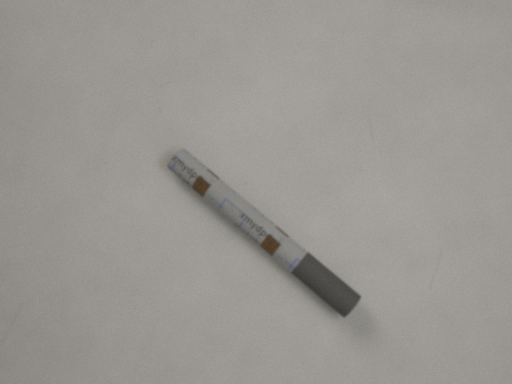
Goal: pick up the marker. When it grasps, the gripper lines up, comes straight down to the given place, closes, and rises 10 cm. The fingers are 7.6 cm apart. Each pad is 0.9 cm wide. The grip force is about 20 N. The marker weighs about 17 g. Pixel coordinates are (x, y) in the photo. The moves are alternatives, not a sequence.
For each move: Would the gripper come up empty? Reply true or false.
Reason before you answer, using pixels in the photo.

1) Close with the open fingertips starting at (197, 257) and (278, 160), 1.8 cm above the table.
Way in: clear.
Between the pads: nothing. They close 0.2 cm short of it.
Answer: true

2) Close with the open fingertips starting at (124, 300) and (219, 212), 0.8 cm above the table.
Way in: a finger hits the marker at (217, 202).
Answer: true

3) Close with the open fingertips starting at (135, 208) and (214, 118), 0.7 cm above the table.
Way in: clear.
The fingers overlap it by 0.9 cm from their tips.
Width at the pads: 1.5 cm
Once gripped, the pads press on it head-on.
Weight: about 17 g
Center of mass: (261, 230), 6.9 cm horizontally from the middle of where it's gripped
The pads can hold that.
Answer: false
